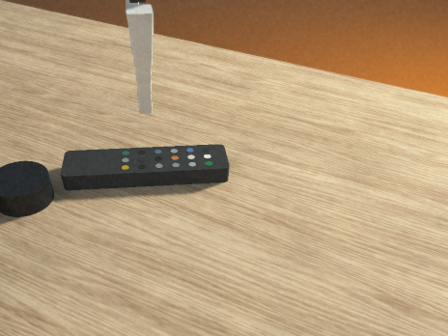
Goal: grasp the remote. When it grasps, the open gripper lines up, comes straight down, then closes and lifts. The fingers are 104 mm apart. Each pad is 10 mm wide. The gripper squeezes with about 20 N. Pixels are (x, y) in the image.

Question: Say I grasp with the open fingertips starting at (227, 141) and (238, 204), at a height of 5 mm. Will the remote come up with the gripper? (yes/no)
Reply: no
